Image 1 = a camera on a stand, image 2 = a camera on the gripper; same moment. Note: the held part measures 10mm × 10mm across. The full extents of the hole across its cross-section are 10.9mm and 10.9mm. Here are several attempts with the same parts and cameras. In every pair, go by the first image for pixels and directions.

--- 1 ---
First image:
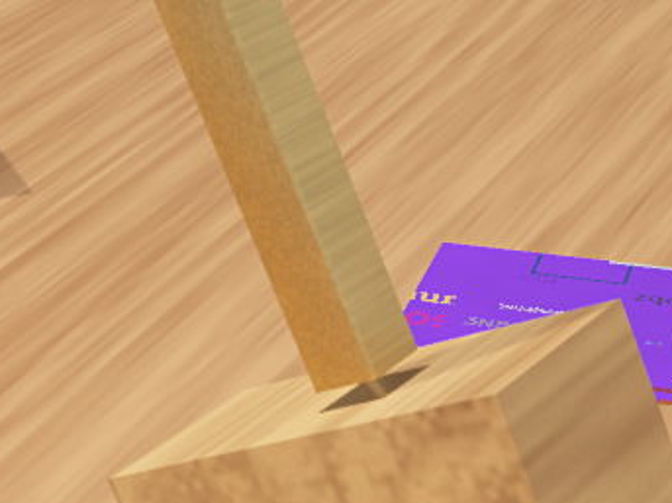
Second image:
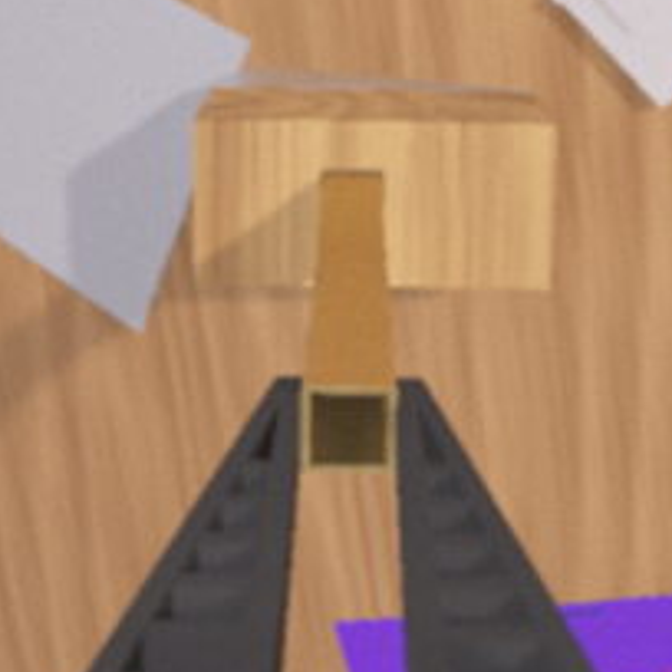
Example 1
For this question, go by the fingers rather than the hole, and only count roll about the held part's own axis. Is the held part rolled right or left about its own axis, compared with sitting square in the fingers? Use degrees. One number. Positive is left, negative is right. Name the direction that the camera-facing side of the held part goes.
0
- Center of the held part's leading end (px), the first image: (366, 371)
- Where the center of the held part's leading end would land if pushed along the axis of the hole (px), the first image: (374, 389)
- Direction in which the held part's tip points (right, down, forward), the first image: [0.37, 0.87, 0.33]
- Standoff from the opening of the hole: 2.4 mm

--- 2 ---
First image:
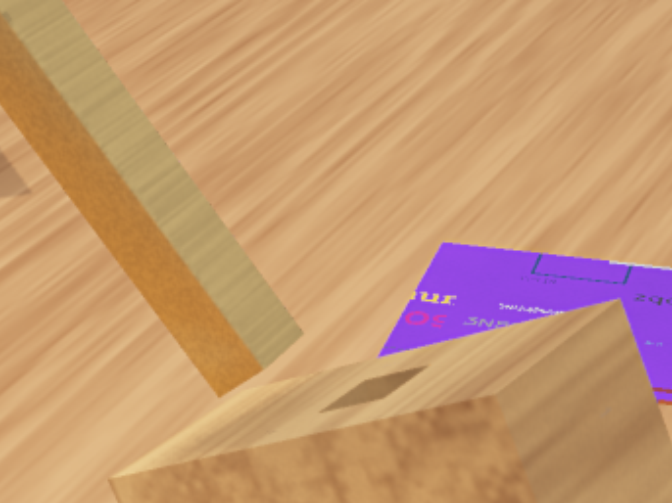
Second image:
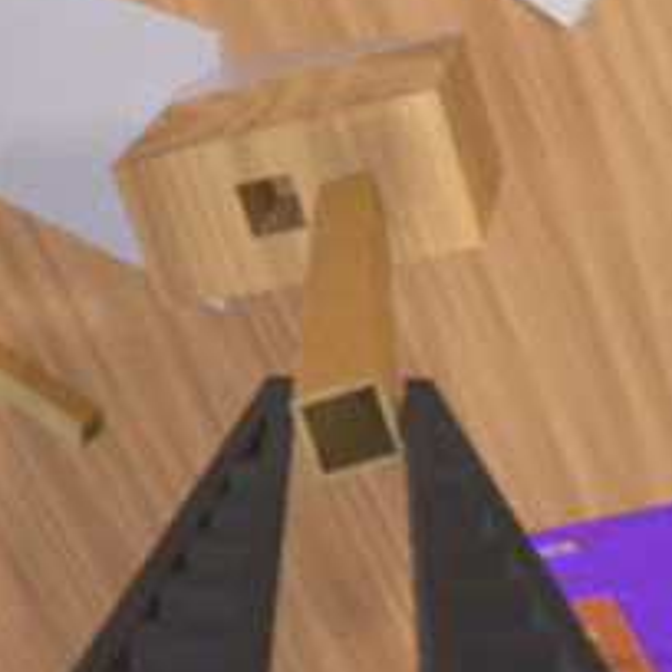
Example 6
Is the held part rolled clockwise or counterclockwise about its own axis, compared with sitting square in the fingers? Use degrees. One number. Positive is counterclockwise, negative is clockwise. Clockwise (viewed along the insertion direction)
19
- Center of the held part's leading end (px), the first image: (261, 365)
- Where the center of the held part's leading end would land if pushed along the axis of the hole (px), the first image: (279, 409)
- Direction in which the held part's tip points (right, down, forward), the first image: [0.59, 0.77, 0.25]
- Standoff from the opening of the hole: 6.0 mm
